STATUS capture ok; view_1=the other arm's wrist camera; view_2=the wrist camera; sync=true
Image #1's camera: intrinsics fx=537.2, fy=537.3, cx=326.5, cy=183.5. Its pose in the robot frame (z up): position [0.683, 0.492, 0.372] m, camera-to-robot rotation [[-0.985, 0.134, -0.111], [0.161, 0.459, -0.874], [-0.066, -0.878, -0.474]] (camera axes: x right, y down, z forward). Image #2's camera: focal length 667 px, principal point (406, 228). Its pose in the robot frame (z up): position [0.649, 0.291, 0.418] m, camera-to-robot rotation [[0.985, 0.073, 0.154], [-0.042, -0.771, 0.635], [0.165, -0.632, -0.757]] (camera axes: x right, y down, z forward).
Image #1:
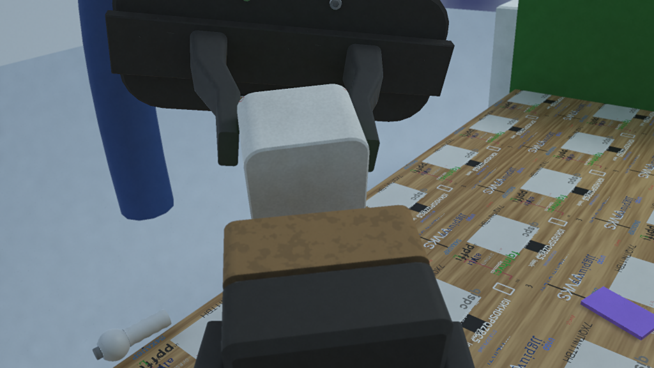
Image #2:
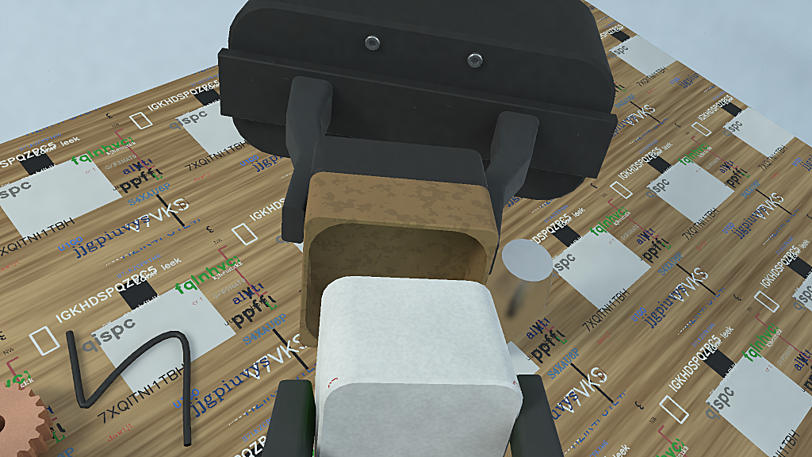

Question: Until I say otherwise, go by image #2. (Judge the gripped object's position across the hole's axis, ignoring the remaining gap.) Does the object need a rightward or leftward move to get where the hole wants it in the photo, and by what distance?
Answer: Leftward, 1.4 mm
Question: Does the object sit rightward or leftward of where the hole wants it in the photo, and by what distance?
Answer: Rightward, 1.4 mm
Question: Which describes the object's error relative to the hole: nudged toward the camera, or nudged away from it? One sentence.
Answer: It's nudged toward the camera.
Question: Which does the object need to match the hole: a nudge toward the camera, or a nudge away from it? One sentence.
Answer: It needs a nudge away from the camera.
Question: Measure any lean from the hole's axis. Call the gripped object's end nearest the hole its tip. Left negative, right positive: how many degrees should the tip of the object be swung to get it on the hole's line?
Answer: 4°
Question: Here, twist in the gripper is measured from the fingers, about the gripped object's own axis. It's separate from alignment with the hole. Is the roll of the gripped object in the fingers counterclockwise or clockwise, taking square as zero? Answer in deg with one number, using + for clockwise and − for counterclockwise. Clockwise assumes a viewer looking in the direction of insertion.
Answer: +9
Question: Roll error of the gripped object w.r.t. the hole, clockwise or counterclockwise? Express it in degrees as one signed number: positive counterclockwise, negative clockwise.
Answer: 0
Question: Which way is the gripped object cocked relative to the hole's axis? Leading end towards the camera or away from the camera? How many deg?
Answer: 4° away
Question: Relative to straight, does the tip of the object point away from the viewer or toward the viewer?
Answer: away
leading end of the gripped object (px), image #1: (309, 191)
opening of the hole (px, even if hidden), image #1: (319, 275)
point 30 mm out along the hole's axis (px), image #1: (307, 200)
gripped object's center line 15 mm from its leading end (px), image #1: (300, 156)
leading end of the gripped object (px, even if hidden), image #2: (400, 340)
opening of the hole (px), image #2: (393, 293)
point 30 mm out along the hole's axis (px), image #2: (395, 395)
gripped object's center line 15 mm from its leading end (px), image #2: (408, 396)
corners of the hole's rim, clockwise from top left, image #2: (310, 219), (494, 234), (461, 354), (303, 344)
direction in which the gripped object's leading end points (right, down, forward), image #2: [-0.10, -0.57, 0.82]
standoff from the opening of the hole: 23.1 mm
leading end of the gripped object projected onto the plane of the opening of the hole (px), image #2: (398, 265)
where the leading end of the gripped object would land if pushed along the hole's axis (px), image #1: (319, 250)
